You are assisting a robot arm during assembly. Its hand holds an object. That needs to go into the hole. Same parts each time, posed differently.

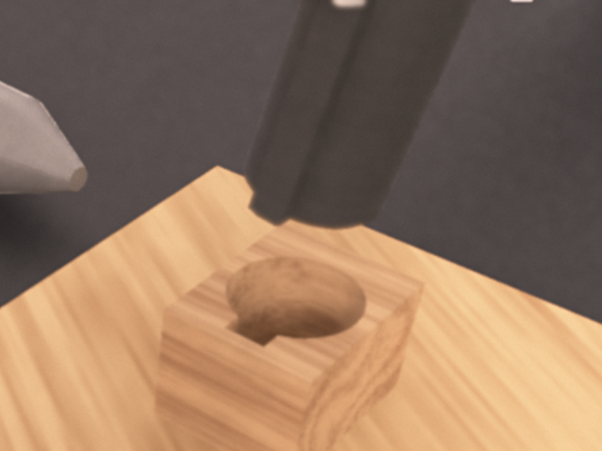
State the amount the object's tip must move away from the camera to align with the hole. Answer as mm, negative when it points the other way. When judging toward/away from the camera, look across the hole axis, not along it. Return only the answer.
11.2
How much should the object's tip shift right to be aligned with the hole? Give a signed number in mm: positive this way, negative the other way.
0.7
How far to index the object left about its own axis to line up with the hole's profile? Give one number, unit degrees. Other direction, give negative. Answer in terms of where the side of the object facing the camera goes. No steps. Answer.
2
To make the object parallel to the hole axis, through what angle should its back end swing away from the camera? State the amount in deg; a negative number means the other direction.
-3

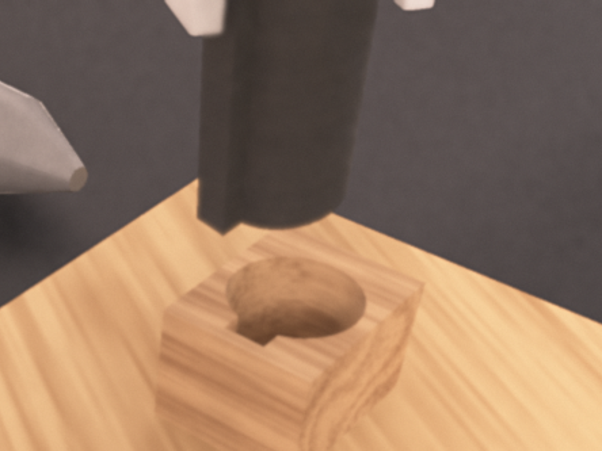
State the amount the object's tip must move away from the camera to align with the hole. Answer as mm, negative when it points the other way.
7.2
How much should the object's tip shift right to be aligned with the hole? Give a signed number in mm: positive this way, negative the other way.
6.1
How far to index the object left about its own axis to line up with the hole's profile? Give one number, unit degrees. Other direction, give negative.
-8
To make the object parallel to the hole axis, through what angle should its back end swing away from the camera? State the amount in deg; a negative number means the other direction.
11

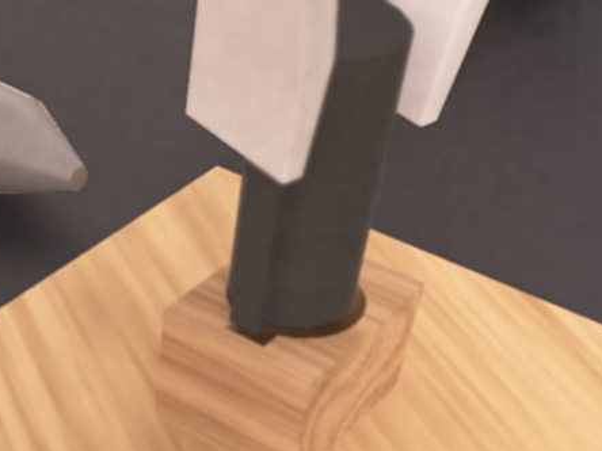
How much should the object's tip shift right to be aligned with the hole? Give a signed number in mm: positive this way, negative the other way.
1.0
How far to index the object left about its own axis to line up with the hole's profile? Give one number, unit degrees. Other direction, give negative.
0
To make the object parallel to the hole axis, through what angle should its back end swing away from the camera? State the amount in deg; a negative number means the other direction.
0

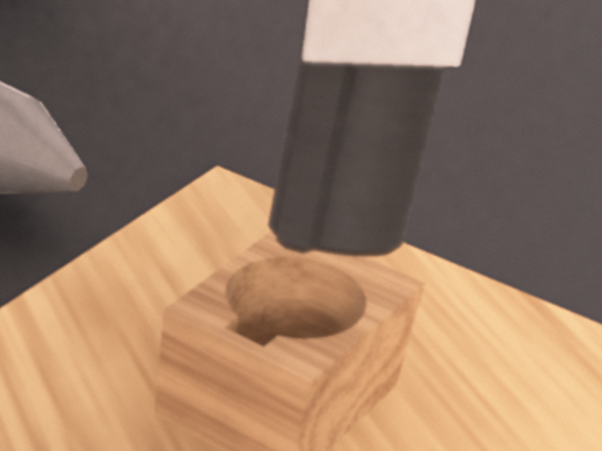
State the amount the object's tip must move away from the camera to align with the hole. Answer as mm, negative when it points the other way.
2.1
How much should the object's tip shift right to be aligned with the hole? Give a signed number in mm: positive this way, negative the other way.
-4.2
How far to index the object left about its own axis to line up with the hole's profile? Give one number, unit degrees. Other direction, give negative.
1
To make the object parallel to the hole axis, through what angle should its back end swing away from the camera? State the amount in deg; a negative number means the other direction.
-20

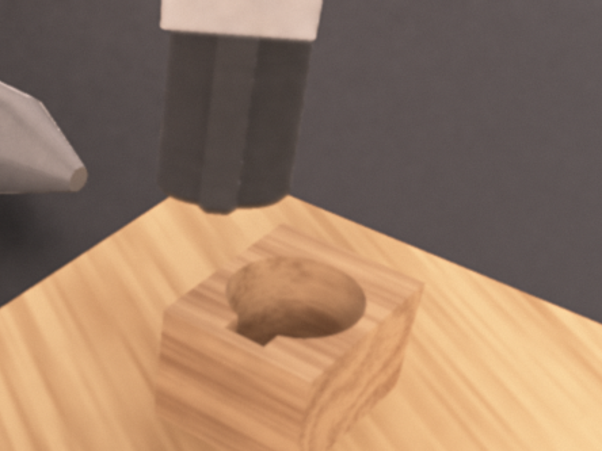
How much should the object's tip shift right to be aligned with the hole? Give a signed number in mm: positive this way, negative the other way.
14.6
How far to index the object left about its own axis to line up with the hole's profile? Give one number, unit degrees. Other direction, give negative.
31
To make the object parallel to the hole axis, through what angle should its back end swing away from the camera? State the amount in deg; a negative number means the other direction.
-16

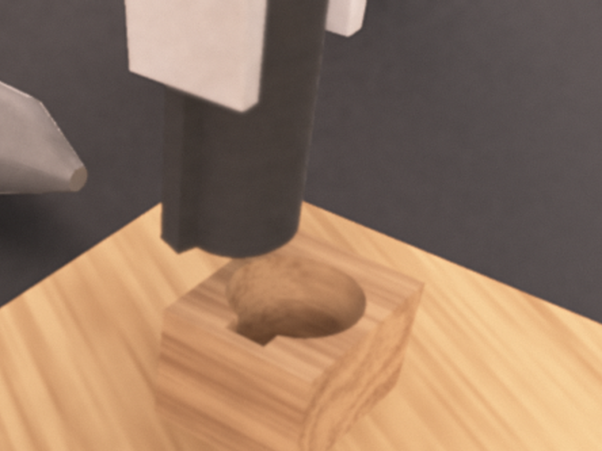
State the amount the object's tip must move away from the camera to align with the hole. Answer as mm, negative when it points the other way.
-11.2
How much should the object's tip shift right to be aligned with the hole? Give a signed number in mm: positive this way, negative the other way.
11.9
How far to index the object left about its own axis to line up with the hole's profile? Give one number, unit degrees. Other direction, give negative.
-20
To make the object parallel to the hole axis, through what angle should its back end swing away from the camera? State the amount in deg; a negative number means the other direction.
3

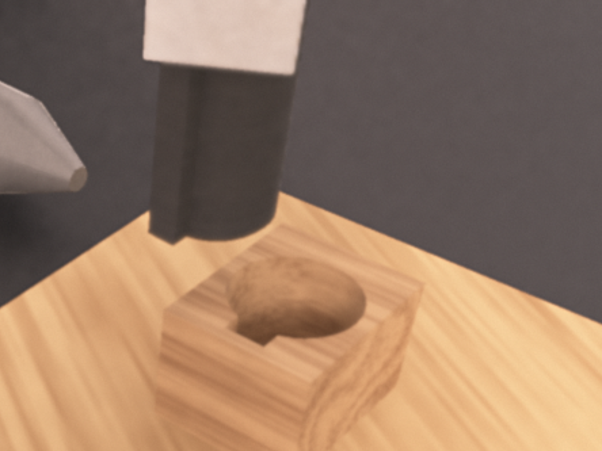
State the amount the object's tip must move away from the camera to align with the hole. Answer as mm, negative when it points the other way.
-7.3
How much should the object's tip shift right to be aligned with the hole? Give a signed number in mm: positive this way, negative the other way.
16.2
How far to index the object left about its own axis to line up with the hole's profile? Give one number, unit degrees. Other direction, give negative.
-1
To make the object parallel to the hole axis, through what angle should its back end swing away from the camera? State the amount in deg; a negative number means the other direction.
0

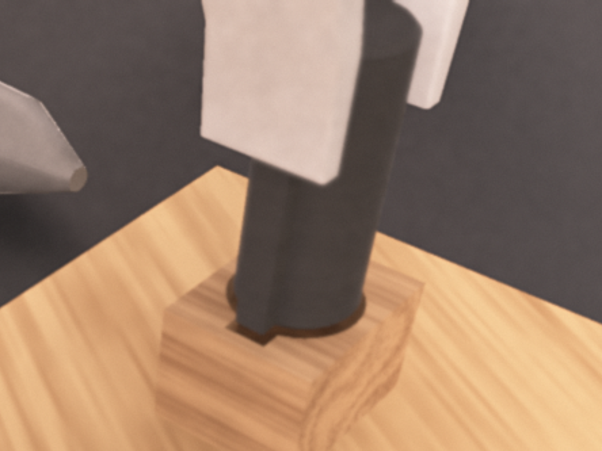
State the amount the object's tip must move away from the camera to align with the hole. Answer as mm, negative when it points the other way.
0.0
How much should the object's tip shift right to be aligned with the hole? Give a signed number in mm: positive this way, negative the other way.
0.0
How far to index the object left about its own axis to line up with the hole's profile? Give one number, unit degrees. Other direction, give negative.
0
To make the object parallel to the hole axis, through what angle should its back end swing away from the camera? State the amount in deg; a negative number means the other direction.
0
